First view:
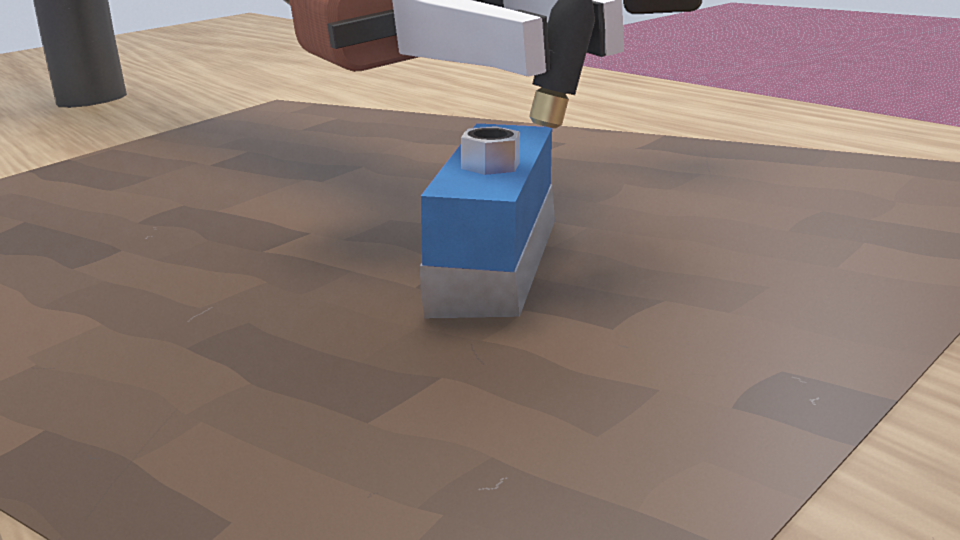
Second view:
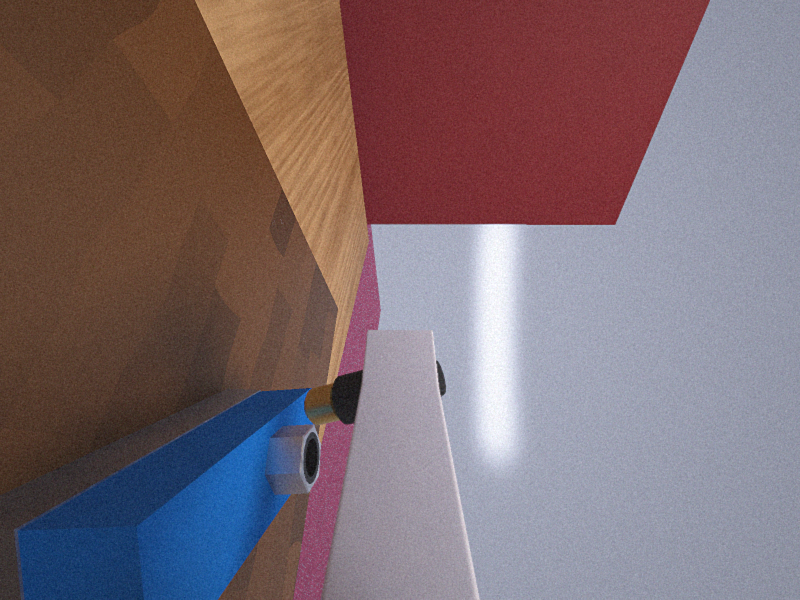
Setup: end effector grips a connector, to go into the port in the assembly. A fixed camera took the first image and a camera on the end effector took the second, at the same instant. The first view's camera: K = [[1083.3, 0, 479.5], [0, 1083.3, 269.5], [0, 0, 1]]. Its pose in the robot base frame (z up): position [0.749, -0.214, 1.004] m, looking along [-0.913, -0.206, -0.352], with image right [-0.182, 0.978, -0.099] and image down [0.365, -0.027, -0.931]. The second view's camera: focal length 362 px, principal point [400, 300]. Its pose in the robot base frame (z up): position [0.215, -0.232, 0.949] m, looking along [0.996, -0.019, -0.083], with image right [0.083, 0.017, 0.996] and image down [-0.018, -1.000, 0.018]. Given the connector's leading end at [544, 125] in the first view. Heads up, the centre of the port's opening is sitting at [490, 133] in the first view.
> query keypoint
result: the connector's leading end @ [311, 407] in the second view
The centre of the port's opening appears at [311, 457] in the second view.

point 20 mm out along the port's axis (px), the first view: [491, 82]
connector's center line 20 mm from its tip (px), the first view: [557, 74]
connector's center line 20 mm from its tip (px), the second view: [359, 396]
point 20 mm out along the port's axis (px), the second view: [363, 454]
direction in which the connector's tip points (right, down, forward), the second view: [-0.92, 0.28, 0.28]
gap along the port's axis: 3.2 mm
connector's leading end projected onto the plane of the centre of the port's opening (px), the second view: [302, 408]
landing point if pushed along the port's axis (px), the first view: [544, 133]

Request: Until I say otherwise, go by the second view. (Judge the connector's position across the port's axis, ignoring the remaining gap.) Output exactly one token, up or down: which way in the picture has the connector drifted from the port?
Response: up

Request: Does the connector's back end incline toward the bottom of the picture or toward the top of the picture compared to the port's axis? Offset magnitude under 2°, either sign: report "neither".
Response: up

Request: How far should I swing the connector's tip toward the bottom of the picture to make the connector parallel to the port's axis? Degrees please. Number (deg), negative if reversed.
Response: -7.2

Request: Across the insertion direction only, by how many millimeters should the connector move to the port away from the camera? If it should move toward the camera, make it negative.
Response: +11.1 mm

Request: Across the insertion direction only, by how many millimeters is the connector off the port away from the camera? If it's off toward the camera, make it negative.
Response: -11.1 mm

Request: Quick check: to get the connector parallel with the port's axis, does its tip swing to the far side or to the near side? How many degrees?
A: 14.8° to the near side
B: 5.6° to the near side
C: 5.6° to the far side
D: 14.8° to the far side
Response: A

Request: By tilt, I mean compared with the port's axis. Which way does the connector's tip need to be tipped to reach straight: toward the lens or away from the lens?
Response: Toward the lens, by 14.8°.
